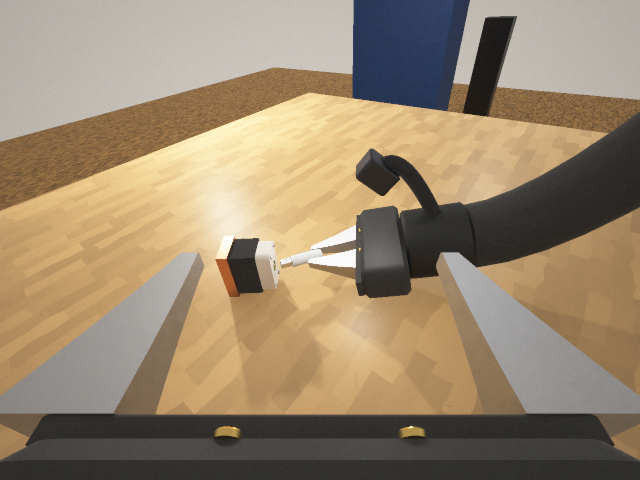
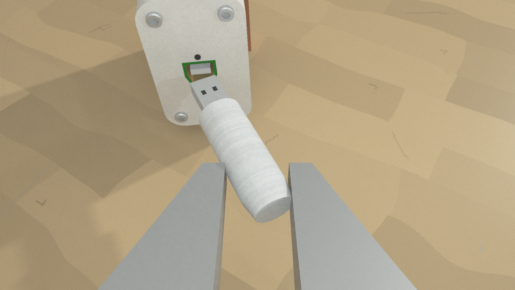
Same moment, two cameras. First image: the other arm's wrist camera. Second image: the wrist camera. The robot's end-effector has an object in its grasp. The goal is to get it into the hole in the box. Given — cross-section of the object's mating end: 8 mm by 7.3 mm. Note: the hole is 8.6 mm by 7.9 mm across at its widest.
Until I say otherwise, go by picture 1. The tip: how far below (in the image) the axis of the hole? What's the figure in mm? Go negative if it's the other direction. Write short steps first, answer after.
Tip at (281, 264), hole at (274, 265)
Gap along the axis ≈ 7.0 mm
Pushed straight in, it lands at (274, 265)
Its miss has a component of 0.9 px up in the image
Scale that way ≈ 0.91 px/mm
Offset = 0.9 / 0.91 = 1.0 mm
So: -1.0
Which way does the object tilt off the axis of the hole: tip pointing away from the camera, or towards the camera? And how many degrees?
16° towards
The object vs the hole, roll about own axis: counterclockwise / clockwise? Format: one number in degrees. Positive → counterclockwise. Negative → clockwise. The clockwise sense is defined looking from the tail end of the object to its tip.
-2
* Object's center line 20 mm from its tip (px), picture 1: (298, 259)
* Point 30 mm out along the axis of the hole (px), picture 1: (301, 264)
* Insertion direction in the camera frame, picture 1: [-1.00, 0.04, 0.04]
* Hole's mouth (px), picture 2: (200, 73)
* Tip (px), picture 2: (203, 87)
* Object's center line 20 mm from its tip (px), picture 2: (229, 132)
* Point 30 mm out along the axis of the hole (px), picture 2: (202, 148)
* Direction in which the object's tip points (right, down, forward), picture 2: [-0.44, -0.72, 0.54]
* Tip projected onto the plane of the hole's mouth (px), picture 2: (203, 71)
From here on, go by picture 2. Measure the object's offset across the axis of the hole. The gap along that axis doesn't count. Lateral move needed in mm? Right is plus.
-0.7 mm
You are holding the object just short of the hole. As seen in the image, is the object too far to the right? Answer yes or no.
Yes
